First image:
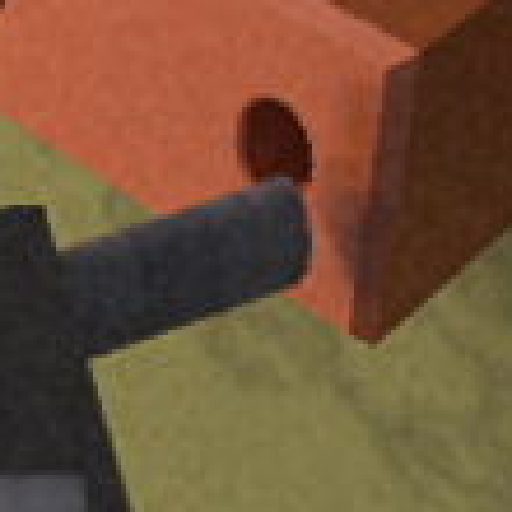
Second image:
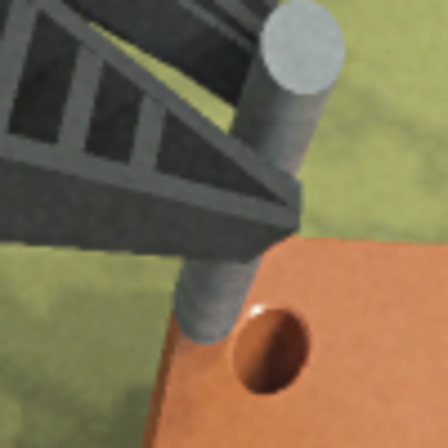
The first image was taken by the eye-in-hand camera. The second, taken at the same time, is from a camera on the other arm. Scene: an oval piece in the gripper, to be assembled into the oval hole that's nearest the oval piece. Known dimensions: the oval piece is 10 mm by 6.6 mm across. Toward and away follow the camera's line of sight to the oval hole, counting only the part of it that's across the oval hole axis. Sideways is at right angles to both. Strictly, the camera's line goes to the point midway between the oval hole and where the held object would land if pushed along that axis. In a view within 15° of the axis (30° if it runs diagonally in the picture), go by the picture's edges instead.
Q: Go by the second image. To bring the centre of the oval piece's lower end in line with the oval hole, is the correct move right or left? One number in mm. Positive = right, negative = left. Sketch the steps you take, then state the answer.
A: Tip at [207, 300], oval hole at [269, 347]
Gap along the axis ≈ 5.3 mm
Pushed straight in, it lands at [213, 334]
Its miss has a component of 53.5 px left
Scale that way ≈ 10.38 px/mm
Offset = 53.5 / 10.38 = 5.2 mm
So: 5.2
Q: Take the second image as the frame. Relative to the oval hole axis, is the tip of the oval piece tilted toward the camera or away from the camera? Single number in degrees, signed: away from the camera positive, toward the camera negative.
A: 7
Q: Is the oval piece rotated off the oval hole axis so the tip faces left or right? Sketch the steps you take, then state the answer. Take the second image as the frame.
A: Tip at [207, 300]
30 mm back along its center line: [282, 101]
If it were straight, that would be at [168, 73]
The difference has a component of 108.6 px right
At about 12.35 px/mm, that's 108.6 / 12.35 = 8.8 mm
Its back end leans asin(8.8 / 30) = 17° that way, so its tip points left
So: left
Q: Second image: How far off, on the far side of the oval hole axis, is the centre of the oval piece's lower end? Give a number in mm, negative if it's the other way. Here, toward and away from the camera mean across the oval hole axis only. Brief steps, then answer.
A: The second image: tip at [207, 300], oval hole at [269, 347]
The first image: tip at [286, 232], oval hole at [274, 154]
Let g be the gap along the axis, d the offset away from the second image's camera, and s the offset to the right in the second image
s ≈ -5.2 mm
In the second image it looks 5.2 mm out along the axis: 0.6 g + 0.8 d + 0.02 s = 5.2
In the first image it looks 5.3 mm across the axis (down is positive): 0.76 d - 0.65 s = 5.3
Solving: g = 5.5 mm, d = 2.5 mm
So: 2.5
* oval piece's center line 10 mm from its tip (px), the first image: [175, 270]
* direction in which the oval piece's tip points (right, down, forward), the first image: [0.88, -0.26, 0.41]
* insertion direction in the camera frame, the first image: [0.68, -0.45, 0.58]
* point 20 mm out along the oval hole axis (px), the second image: [250, 210]
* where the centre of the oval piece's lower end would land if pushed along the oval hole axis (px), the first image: [329, 198]
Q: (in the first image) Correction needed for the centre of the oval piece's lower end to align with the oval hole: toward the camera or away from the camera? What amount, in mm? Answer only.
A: away, 2.1 mm
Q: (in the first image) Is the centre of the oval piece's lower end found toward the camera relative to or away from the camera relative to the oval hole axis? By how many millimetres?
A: toward, 2.1 mm
